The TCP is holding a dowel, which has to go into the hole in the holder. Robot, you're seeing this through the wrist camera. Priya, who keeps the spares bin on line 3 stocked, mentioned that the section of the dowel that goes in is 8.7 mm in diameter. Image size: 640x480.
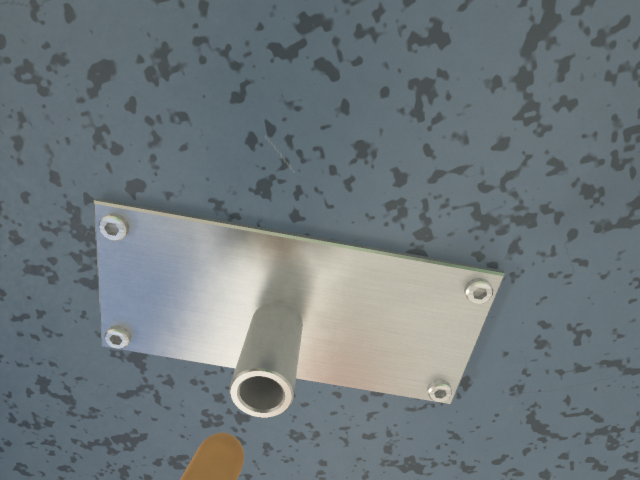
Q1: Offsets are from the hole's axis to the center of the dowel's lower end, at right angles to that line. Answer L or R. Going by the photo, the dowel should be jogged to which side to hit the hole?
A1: R

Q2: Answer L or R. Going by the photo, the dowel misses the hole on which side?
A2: L

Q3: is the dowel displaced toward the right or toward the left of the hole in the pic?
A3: toward the left

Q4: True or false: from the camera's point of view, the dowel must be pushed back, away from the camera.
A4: False

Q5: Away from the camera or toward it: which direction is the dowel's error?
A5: Away from the camera.

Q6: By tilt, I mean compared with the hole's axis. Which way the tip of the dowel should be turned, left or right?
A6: It should be turned to the left.

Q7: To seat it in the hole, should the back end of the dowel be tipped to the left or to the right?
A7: right
